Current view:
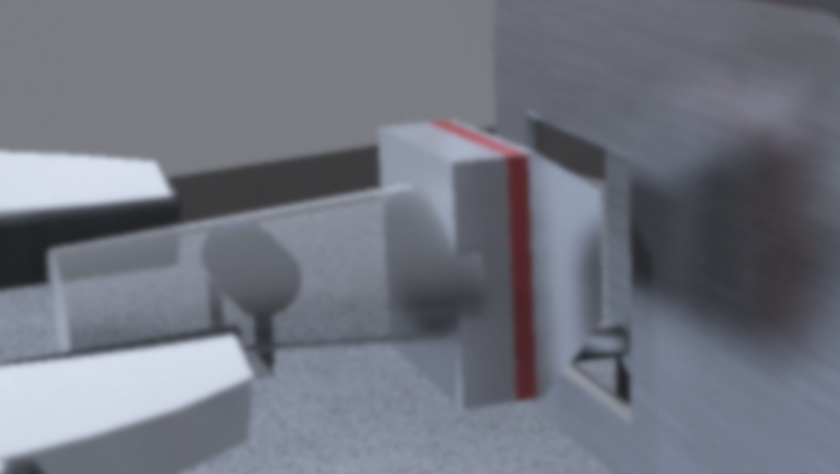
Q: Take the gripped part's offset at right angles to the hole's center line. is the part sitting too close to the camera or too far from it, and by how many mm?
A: too close to the camera, 12.0 mm
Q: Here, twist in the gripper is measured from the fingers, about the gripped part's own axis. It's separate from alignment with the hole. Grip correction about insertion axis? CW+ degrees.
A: +28°
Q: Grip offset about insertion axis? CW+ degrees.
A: -28°
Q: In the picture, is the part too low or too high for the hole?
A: It's too high in the picture.
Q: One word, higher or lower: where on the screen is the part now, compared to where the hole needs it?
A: higher
